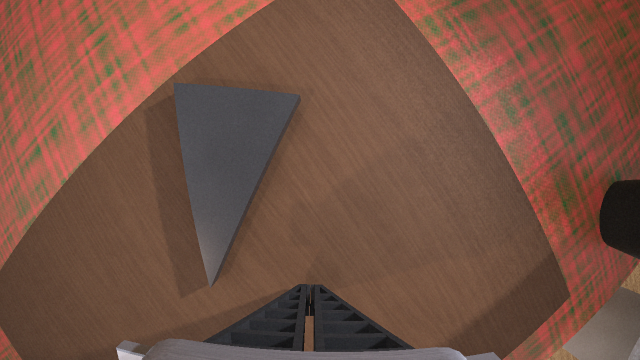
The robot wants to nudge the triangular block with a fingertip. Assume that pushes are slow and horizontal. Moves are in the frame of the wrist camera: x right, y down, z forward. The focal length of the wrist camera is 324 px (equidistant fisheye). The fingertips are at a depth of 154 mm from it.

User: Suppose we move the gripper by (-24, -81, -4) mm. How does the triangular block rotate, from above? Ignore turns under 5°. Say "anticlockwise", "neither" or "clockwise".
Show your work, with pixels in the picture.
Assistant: The push goes from (310, 291) to (258, 125).
In the picture, it goes mostly up.
The center of mass is at (226, 156).
The push's line passes right of the center of mass.
Pushing up, right of the center of mass, turns it counterclockwise.
Answer: anticlockwise

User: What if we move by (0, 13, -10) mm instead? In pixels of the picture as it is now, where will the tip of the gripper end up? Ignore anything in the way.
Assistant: (310, 322)

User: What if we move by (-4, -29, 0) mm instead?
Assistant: (302, 234)
